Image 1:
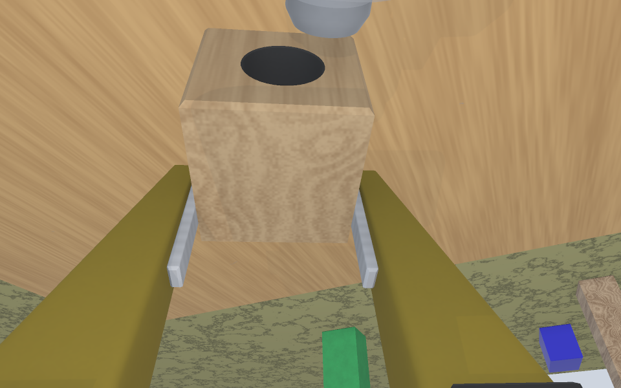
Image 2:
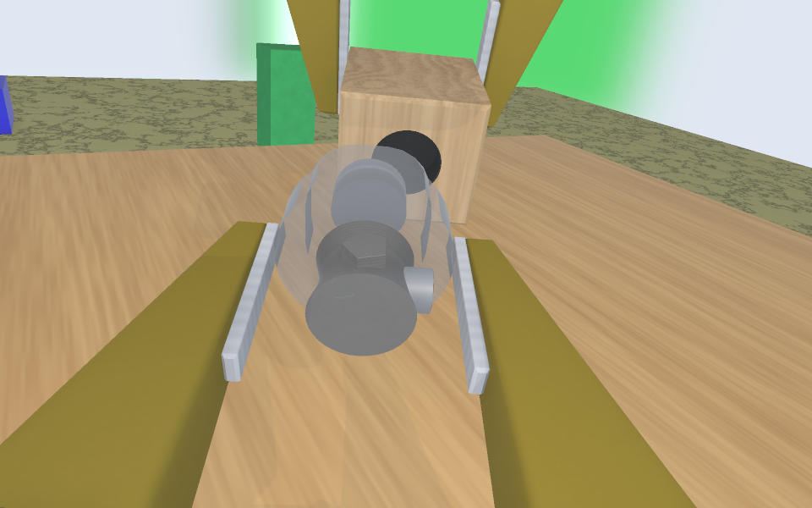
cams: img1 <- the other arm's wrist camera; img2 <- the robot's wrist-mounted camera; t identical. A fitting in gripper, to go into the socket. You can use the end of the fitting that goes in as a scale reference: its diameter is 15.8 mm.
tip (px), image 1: (326, 23)
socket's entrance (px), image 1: (283, 64)
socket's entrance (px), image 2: (406, 163)
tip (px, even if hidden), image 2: (370, 184)
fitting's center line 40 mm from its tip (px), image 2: (362, 301)
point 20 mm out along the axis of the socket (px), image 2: (408, 207)
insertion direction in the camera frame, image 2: [-0.02, -0.59, 0.81]
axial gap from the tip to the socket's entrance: 7.6 mm
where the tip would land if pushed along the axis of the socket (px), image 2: (371, 169)
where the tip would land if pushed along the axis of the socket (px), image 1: (322, 61)
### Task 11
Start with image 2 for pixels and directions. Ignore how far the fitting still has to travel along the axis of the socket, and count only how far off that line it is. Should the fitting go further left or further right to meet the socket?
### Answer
right
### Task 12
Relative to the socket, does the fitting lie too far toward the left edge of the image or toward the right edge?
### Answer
It lies too far toward the left edge.
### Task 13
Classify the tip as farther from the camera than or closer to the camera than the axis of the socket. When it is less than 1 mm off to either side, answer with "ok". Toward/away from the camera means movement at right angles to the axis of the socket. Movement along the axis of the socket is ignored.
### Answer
farther
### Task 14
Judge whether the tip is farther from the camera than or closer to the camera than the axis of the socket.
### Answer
farther
